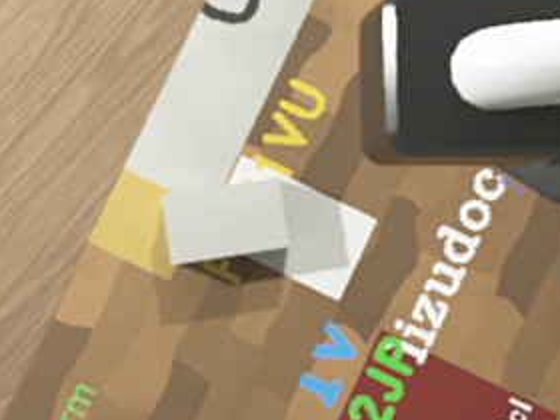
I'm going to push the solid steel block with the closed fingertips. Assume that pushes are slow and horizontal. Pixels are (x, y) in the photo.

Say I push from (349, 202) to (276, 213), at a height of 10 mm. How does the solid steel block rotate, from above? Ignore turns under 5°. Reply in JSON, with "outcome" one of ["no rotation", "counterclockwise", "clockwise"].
{"outcome": "no rotation"}
